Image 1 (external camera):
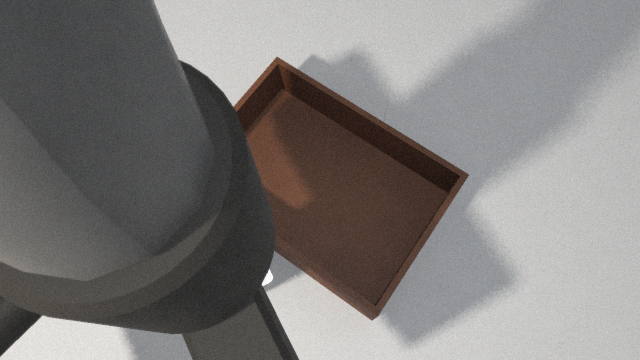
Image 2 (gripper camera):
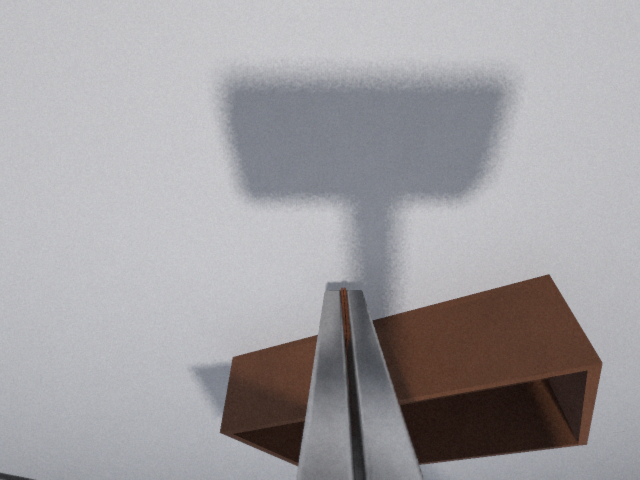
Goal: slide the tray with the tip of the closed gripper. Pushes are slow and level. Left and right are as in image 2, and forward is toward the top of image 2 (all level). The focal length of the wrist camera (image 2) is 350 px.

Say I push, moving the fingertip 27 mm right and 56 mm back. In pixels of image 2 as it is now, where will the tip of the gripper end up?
[391, 364]

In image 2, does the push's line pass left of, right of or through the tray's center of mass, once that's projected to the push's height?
Through it

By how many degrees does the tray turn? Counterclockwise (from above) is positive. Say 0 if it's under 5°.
0

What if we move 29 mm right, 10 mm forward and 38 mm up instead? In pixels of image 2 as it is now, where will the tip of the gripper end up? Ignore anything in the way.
[452, 390]
